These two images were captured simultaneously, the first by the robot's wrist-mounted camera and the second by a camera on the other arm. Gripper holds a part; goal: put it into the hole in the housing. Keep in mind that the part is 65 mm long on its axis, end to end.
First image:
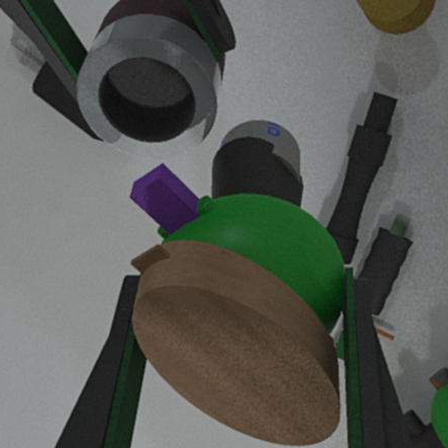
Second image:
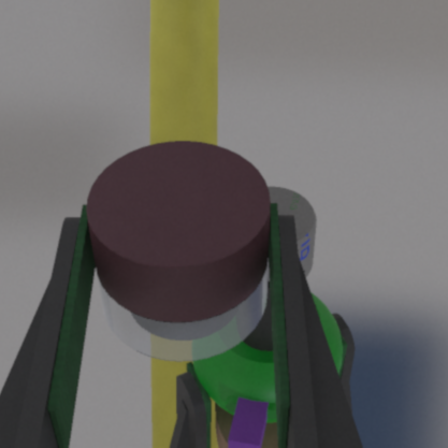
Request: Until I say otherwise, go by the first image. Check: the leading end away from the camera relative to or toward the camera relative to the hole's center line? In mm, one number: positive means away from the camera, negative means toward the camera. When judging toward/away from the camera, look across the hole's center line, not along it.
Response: +6.5
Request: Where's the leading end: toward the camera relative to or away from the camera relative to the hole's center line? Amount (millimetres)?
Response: away, 6.5 mm
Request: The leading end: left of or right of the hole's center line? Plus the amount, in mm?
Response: right, 25.9 mm
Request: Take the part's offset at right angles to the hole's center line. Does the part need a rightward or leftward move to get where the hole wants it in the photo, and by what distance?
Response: Leftward, 25.9 mm
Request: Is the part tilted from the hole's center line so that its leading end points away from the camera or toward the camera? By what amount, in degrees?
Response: 0 degrees
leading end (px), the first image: (260, 153)
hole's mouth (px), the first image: (147, 101)
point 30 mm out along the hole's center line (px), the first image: (122, 182)
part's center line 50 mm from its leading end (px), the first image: (247, 308)
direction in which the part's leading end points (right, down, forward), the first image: [-0.02, -0.64, 0.76]
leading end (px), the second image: (272, 215)
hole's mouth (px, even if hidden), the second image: (184, 294)
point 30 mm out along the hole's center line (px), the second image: (191, 389)
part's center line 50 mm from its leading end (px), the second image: (266, 363)
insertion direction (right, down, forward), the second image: [0.02, -0.74, -0.67]
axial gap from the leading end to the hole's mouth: 0.8 mm
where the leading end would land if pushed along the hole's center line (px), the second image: (272, 212)
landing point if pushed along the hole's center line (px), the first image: (260, 151)
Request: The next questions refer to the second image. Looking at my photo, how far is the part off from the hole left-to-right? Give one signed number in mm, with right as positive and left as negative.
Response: +16.7 mm
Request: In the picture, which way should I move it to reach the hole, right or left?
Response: left
